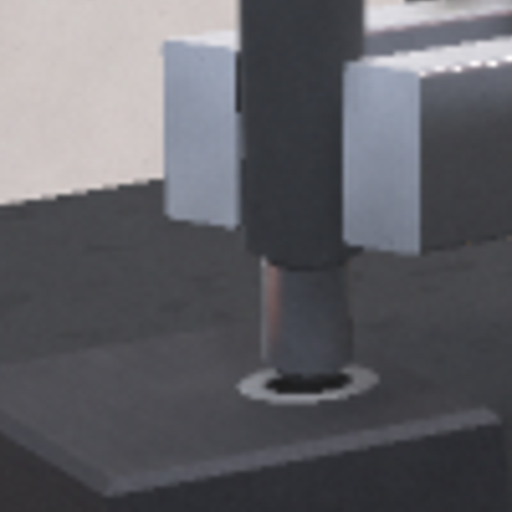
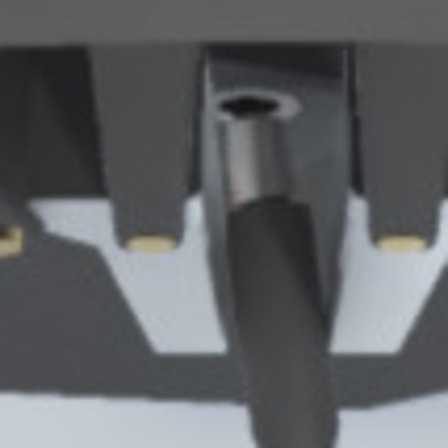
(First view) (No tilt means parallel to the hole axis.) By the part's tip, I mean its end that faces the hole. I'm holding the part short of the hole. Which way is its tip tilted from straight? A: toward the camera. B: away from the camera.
B
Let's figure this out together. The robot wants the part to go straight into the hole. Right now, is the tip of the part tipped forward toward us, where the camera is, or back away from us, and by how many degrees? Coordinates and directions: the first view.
Back away from us, 8 degrees.
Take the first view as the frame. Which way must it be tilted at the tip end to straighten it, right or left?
right
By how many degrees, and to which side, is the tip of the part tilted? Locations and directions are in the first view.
3° to the left
